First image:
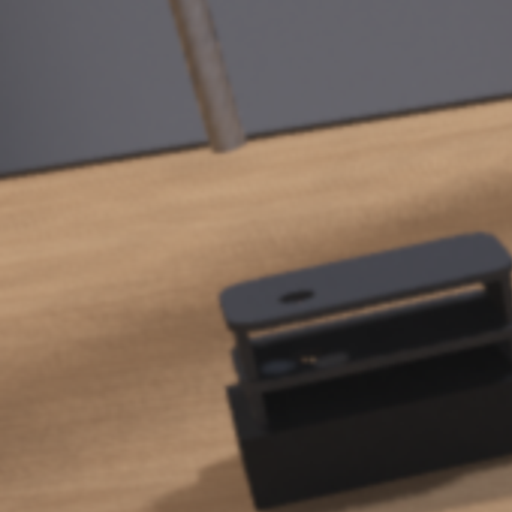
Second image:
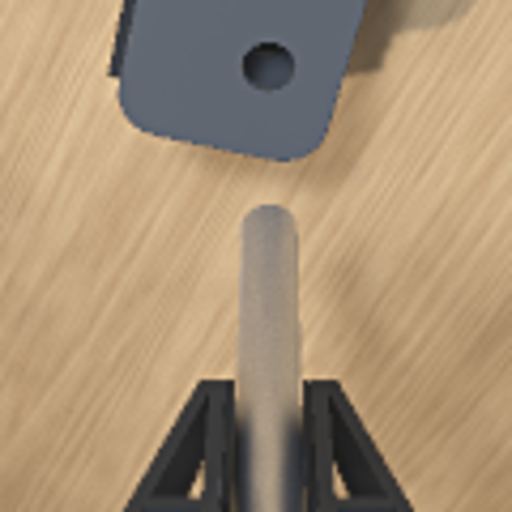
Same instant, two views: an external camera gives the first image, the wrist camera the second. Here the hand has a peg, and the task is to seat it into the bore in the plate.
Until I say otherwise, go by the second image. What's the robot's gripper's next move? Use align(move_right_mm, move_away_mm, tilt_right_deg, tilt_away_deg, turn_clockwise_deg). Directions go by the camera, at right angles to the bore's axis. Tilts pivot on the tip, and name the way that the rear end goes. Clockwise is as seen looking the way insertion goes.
align(-0.4, -9.7, 0, -4, 0)
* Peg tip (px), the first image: [229, 147]
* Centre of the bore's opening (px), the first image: [296, 296]
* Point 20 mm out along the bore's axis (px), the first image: [281, 222]
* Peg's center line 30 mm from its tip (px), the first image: [195, 29]
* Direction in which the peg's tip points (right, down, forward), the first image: [0.24, 0.87, 0.44]
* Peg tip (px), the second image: [269, 227]
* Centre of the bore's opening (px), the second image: [268, 66]
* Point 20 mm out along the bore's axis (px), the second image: [268, 114]
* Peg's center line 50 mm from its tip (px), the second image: [268, 444]
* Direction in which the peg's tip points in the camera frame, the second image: [-0.04, -0.62, 0.78]
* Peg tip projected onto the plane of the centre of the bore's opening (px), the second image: [270, 113]
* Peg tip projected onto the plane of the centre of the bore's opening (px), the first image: [262, 307]
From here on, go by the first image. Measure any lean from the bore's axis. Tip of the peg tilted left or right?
Right
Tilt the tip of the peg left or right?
Left
